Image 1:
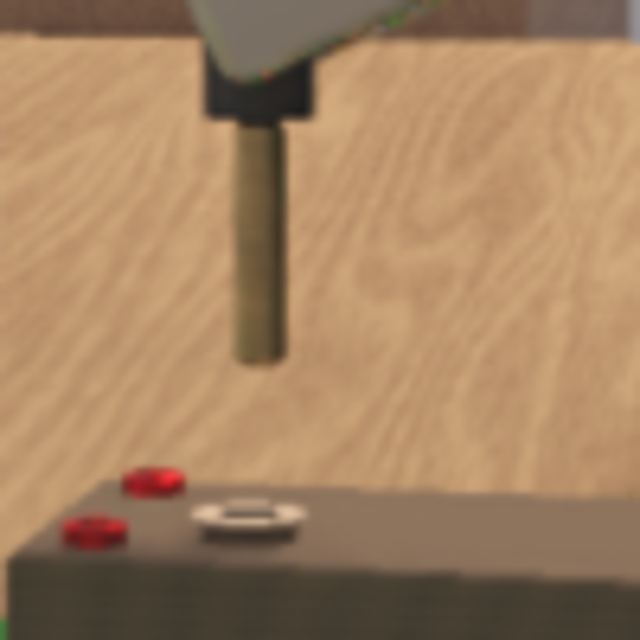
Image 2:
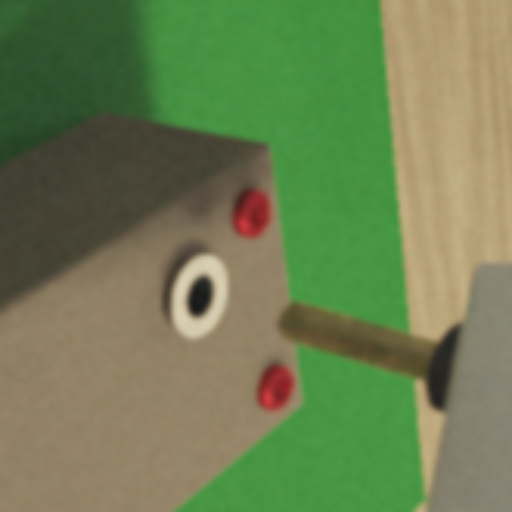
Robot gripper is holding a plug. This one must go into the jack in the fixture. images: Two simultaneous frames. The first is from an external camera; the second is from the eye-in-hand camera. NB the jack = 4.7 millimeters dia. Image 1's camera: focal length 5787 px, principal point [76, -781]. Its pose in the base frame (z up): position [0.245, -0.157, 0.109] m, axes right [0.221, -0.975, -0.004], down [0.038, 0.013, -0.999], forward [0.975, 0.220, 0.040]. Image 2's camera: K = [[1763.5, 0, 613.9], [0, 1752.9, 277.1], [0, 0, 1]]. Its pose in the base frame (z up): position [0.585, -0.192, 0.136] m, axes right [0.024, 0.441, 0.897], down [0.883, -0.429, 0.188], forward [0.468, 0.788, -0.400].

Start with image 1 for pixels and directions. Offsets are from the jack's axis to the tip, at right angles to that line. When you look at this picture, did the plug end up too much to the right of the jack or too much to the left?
right

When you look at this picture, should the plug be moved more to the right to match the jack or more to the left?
left

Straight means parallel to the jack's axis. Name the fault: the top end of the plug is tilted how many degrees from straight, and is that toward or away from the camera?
3.5 degrees away from the camera

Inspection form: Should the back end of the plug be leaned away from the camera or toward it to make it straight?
The back end should be leaned 3.5° toward the camera.
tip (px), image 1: [259, 365]
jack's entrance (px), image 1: [249, 514]
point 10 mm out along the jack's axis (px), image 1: [248, 377]
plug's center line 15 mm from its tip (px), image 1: [259, 159]
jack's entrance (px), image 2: [200, 296]
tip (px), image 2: [286, 319]
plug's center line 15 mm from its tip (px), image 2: [421, 358]
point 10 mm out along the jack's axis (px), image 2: [283, 316]
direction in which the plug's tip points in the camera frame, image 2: [-0.90, -0.24, 0.36]
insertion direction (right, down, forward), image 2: [-0.90, -0.19, 0.40]
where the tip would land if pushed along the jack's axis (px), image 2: [193, 297]
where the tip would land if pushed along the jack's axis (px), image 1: [260, 515]

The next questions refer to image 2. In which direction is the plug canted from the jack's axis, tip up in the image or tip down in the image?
up
